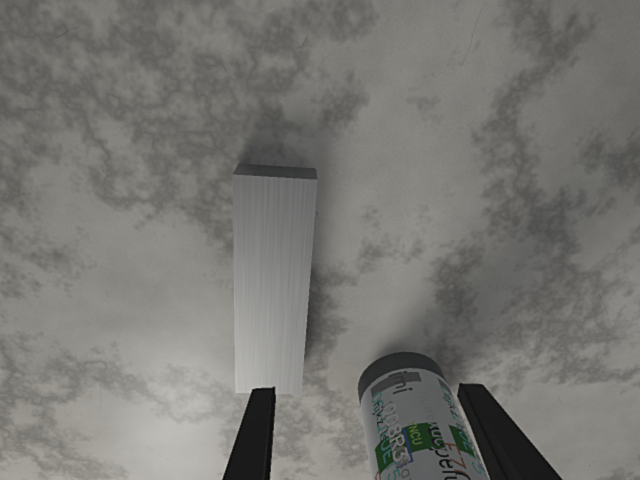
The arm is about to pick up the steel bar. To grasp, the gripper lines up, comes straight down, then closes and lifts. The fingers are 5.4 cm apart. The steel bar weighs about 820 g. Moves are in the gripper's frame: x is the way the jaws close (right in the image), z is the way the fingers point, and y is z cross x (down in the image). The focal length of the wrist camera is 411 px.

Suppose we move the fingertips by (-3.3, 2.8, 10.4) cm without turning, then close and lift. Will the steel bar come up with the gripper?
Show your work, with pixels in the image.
Open fingertips: (227, 288) and (326, 287)
Their height above the table: 1.1 cm
Way in: clear.
The fingers overlap it by 0.9 cm from their tips.
Width at the pads: 3.8 cm
Once gripped, the pads press on it head-on.
Weight: about 820 g
Center of mass: (272, 289), 0.1 cm horizontally from the middle of where it's gripped
The pads can hold that.
Answer: Yes

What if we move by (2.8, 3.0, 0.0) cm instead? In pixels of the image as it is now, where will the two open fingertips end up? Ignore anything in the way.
(364, 459) and (527, 454)

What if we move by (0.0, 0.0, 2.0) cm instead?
(279, 348) and (437, 345)

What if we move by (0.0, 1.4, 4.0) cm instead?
(282, 344) and (418, 342)

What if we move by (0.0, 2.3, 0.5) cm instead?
(278, 434) and (442, 430)
